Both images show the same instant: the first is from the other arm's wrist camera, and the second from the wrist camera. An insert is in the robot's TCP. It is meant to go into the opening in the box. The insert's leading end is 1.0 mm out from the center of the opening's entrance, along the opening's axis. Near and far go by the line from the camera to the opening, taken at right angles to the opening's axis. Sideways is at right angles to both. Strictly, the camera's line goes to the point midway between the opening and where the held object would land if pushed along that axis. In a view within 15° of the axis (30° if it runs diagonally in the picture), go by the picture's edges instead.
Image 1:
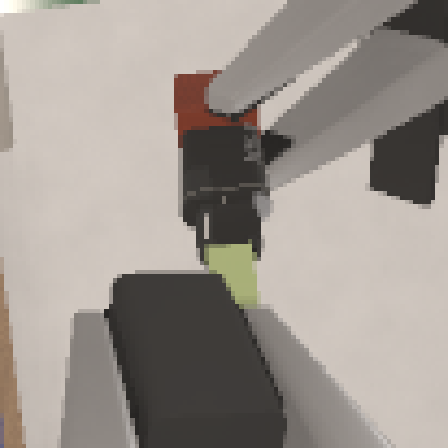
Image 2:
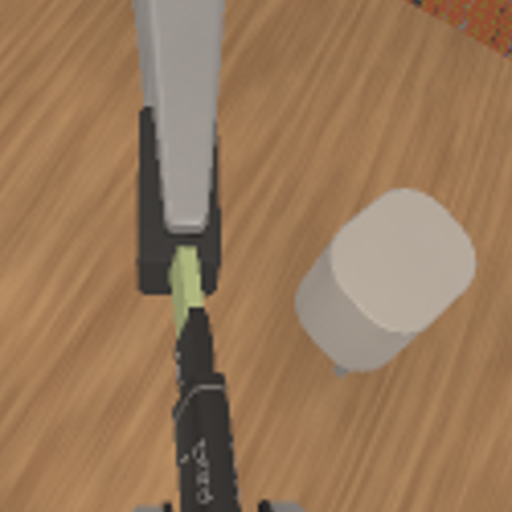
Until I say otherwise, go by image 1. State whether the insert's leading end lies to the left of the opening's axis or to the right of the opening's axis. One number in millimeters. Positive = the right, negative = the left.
12
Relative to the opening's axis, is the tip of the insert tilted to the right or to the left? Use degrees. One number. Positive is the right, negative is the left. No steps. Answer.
-12
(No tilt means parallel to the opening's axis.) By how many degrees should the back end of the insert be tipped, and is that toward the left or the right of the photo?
12°, toward the left.
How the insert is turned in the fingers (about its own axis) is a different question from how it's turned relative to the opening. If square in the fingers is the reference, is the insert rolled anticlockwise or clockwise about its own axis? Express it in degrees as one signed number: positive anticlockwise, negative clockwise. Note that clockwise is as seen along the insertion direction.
-5
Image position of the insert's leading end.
(234, 307)
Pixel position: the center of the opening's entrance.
(164, 314)
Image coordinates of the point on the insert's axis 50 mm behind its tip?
(222, 163)
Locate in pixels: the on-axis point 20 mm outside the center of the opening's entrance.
(144, 256)
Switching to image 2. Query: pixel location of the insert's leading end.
(182, 258)
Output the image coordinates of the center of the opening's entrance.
(178, 279)
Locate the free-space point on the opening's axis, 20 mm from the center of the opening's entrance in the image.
(176, 368)
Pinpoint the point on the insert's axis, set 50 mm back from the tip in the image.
(208, 491)
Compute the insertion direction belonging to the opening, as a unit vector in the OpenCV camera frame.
[0.07, -0.93, 0.37]
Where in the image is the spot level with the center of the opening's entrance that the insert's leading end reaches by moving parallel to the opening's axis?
(182, 254)
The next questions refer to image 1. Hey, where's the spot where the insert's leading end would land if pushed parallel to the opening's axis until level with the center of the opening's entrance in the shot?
(235, 310)
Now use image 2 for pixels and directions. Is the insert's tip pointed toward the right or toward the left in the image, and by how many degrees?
Toward the left, 6°
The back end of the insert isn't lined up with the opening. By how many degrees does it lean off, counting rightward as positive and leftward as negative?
+6°
